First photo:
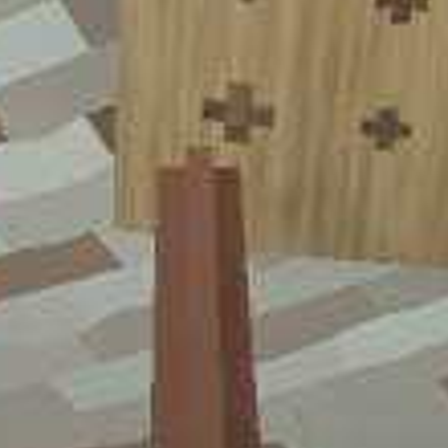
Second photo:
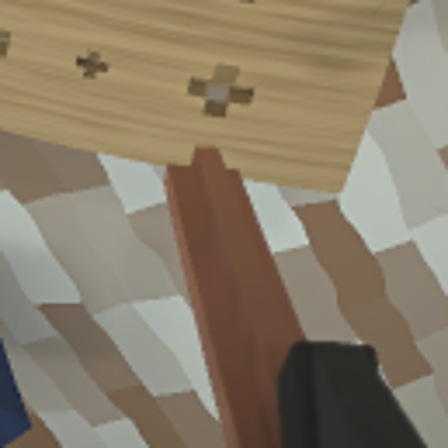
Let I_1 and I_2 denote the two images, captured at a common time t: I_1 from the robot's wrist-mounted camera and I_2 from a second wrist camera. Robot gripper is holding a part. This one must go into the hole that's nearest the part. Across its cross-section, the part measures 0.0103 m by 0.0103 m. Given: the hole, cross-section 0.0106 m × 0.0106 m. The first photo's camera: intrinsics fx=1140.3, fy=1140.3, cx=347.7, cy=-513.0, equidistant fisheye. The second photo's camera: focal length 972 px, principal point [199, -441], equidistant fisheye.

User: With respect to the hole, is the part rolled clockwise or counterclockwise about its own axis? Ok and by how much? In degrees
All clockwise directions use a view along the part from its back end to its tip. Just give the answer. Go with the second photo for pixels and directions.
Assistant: counterclockwise, 2.9°
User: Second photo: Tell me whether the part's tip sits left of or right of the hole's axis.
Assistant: left
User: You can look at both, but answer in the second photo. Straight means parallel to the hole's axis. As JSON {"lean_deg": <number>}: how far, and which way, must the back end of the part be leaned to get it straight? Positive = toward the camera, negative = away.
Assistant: {"lean_deg": -8.0}
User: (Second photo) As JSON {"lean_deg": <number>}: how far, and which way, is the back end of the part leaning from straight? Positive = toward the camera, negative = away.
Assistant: {"lean_deg": 8.0}
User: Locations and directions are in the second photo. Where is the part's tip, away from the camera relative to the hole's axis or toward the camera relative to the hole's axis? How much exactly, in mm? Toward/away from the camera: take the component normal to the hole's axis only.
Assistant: away, 2 mm
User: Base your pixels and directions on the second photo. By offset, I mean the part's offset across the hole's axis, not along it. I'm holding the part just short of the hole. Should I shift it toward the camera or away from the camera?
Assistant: I should shift it toward the camera.
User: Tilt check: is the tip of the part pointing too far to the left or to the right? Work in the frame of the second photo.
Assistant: left
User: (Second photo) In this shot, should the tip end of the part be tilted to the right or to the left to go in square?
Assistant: It should be tilted to the right.
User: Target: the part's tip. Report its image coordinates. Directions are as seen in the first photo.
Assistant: [199, 176]
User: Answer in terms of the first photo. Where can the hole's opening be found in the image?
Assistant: [238, 113]
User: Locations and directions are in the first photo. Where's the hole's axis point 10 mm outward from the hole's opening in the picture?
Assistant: [229, 148]
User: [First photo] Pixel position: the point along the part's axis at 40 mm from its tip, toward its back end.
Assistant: [204, 420]
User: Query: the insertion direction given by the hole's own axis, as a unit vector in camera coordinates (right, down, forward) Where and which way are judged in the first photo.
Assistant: [0.04, 0.02, 1.00]
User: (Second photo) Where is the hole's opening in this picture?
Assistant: [220, 91]
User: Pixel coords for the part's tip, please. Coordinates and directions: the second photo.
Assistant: [200, 176]
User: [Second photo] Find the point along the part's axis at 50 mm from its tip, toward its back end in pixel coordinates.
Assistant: [270, 395]
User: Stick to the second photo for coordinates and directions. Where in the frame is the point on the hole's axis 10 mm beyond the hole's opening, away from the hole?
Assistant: [220, 124]
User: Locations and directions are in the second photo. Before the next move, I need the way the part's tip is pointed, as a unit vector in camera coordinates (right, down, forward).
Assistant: [-0.13, 0.13, 0.98]
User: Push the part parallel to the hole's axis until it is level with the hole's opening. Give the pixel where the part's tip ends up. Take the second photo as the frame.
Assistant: [203, 100]
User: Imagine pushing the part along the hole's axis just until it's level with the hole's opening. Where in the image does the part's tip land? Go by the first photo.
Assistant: [223, 97]
